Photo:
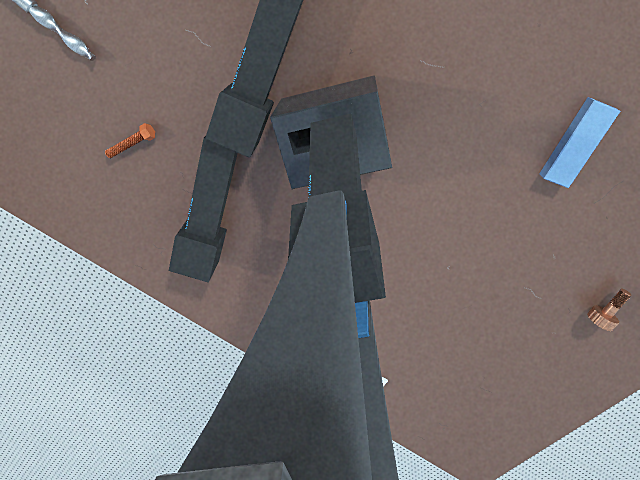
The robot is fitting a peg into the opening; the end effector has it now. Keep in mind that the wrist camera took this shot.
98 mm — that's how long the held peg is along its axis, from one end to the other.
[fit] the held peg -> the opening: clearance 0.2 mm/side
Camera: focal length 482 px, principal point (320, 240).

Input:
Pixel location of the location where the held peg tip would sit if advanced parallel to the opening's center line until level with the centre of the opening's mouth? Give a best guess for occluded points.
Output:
(335, 118)

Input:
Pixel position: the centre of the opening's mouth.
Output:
(308, 140)

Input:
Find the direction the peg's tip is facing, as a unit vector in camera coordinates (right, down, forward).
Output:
[0.00, -0.71, 0.71]

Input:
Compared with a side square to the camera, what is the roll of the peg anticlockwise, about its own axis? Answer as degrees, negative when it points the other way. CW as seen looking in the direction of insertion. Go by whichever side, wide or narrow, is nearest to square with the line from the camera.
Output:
12

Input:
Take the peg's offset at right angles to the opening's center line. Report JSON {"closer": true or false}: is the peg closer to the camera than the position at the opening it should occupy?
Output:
{"closer": true}

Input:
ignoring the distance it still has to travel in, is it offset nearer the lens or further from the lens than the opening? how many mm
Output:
nearer the lens, 15 mm

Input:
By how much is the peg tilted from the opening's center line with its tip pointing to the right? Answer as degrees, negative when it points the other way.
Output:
-7

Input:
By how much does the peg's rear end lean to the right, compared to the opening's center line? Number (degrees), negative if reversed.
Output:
7

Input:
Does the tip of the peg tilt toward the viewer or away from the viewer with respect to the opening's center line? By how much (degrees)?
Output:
toward, 15 degrees

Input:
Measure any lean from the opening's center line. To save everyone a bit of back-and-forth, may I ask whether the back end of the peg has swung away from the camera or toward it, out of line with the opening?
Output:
Away

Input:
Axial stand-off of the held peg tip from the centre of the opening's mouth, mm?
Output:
20 mm

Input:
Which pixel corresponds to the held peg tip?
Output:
(333, 129)

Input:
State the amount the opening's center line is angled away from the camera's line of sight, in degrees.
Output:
18 degrees

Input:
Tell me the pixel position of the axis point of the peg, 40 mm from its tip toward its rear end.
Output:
(335, 179)
